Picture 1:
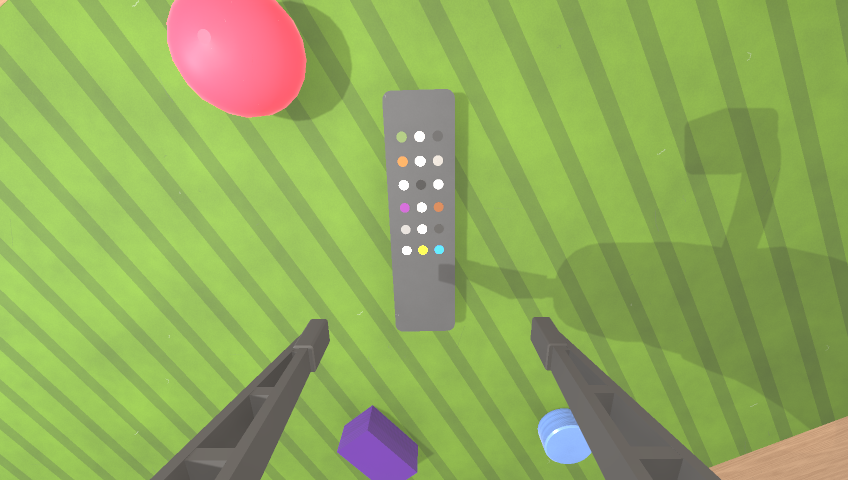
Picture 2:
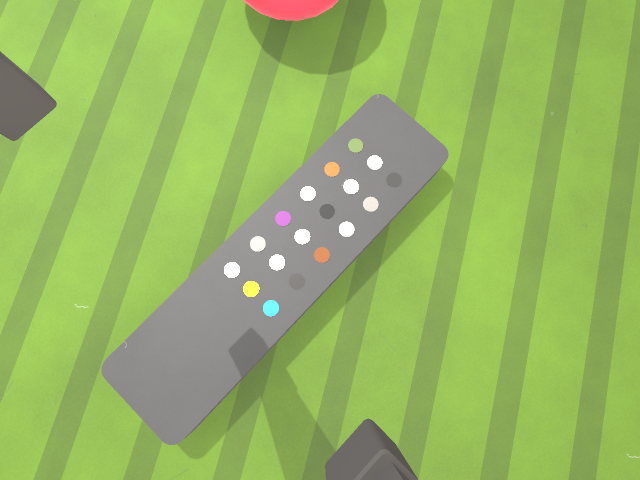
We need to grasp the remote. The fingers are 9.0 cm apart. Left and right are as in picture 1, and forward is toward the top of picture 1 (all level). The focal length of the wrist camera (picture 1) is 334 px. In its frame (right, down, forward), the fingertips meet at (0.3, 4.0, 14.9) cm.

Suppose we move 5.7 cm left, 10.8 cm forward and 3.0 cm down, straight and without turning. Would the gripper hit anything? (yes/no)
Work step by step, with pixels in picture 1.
Path of the gripper's tip: (429, 329) to (300, 73)
Height above the table: 12.1 cm to 9.2 cm
Nothing is in the way.
Answer: no
